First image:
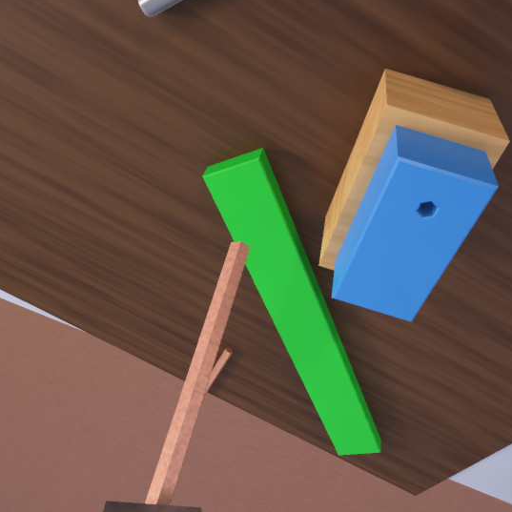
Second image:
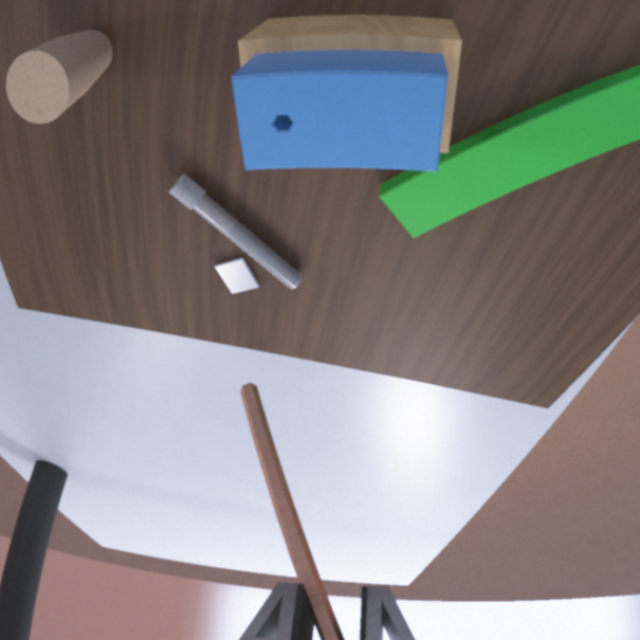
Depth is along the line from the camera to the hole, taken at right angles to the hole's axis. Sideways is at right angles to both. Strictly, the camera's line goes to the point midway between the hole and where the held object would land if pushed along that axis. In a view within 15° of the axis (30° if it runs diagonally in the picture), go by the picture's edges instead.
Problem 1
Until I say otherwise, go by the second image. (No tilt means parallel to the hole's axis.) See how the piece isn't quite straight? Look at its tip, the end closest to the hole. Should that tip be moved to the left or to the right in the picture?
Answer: Right

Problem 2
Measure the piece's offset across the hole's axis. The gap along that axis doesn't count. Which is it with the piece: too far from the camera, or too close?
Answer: Too far from the camera, 42.3 mm.

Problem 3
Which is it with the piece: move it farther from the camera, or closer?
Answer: Move it closer to the camera, 42.3 mm.

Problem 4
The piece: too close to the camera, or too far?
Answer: Too far
